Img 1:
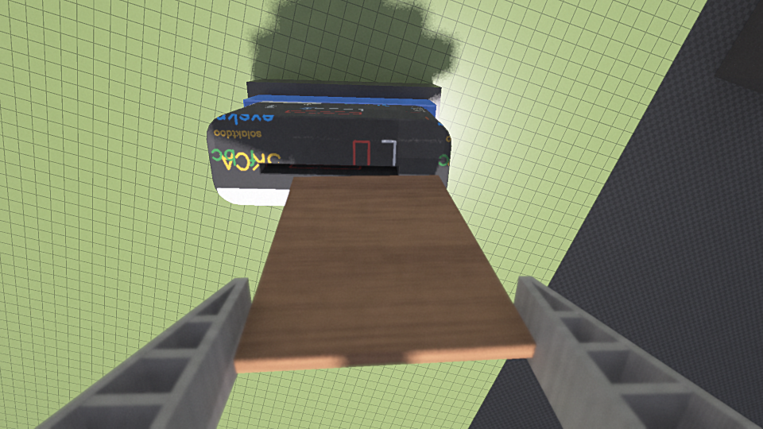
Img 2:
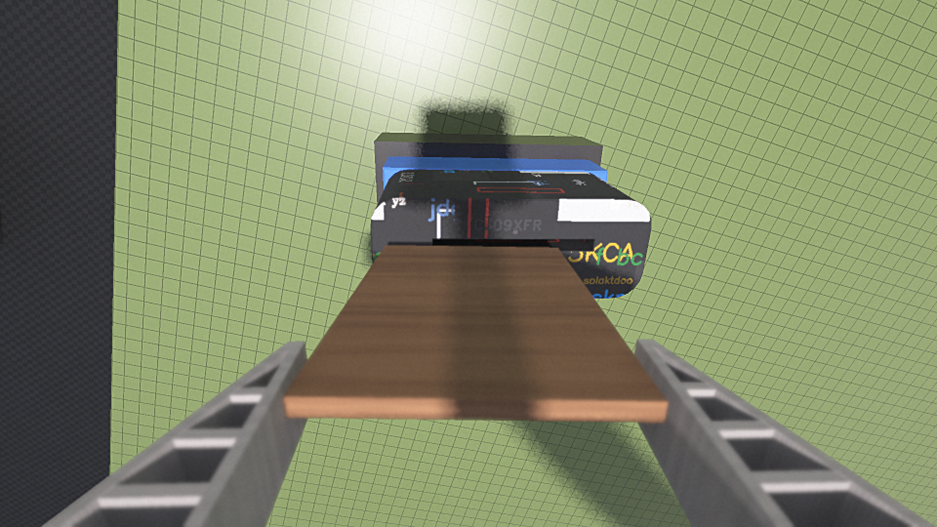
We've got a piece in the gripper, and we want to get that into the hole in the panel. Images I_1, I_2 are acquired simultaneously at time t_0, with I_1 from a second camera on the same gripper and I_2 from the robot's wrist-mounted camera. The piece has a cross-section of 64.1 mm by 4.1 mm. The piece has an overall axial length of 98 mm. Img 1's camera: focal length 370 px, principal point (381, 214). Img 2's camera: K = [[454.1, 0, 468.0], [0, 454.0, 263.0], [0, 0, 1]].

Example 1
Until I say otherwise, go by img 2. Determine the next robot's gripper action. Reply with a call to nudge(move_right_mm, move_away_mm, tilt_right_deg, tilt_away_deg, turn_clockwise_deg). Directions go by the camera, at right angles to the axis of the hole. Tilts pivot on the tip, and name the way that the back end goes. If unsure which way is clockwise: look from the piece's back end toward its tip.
nudge(16.3, 7.3, 2, 6, 1)
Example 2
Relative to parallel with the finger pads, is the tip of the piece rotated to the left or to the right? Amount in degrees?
Right, 2 degrees
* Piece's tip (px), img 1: (367, 180)
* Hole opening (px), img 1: (329, 170)
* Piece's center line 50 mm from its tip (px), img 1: (374, 239)
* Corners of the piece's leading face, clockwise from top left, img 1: (293, 176), (438, 175), (437, 183), (294, 185)
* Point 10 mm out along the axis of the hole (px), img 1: (327, 176)
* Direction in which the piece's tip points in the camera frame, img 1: [-0.08, -0.47, 0.88]
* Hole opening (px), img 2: (514, 245)
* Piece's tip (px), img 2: (471, 251)
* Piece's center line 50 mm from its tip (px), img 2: (472, 302)
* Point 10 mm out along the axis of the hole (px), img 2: (518, 254)
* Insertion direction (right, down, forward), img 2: [-0.07, -0.38, 0.92]
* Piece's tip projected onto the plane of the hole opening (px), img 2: (469, 242)
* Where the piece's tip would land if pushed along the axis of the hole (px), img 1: (367, 173)
